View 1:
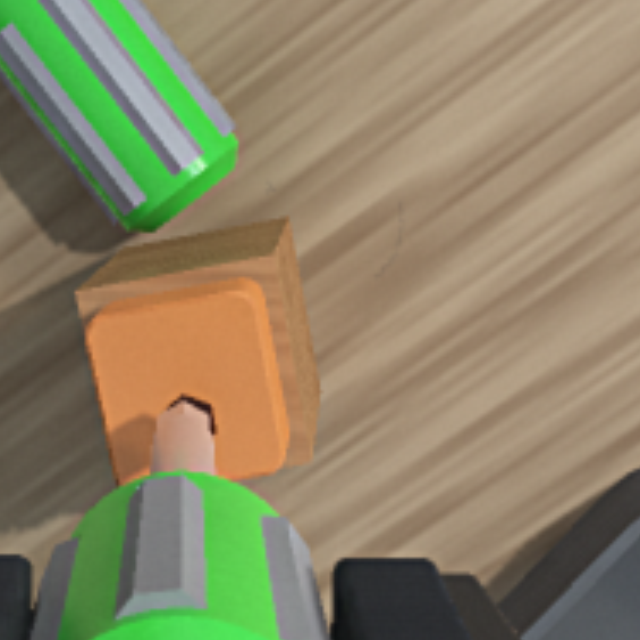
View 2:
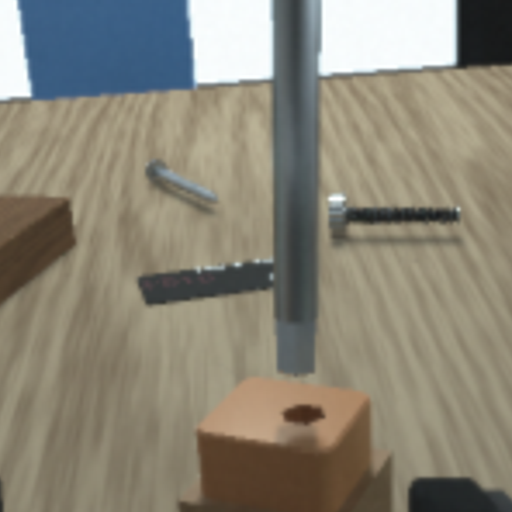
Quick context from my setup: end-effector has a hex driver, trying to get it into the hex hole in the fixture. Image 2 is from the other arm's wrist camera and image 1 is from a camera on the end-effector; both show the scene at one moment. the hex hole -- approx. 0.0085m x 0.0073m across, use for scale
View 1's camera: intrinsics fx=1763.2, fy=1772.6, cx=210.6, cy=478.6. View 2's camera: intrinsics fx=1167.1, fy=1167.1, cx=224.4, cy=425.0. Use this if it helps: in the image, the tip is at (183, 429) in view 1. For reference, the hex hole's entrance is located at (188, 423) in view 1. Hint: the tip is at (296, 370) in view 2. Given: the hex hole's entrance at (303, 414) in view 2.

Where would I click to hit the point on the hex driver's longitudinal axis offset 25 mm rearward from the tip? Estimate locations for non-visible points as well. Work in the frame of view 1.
(182, 471)

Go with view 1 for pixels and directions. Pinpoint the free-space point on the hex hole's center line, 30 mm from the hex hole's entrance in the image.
(165, 475)

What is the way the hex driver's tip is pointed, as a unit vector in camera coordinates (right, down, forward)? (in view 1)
[-0.01, -0.23, 0.97]

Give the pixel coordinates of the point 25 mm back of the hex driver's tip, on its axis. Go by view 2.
(296, 232)

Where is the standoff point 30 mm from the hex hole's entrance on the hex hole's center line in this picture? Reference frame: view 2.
(296, 257)

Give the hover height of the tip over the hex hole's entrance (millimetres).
9

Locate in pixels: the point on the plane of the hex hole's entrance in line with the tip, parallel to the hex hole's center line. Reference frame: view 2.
(298, 412)

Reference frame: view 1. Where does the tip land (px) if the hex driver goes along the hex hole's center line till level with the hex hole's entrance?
(189, 415)

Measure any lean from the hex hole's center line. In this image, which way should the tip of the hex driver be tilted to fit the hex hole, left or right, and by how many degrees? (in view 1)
Right, 6 degrees

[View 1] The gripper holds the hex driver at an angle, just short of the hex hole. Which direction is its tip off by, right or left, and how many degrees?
Left, 6 degrees

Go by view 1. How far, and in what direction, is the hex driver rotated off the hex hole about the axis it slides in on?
12 degrees clockwise

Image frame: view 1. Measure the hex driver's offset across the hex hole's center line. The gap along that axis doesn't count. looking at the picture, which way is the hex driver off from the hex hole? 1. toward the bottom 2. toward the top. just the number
2

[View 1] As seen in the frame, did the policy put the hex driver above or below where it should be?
Above

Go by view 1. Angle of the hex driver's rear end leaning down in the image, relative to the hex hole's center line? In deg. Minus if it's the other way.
-1

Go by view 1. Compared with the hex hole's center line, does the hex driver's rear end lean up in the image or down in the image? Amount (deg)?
1° up

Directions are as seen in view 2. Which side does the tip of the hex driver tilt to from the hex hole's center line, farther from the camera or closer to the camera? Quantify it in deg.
5° closer

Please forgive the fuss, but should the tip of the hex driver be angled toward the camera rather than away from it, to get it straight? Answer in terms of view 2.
No
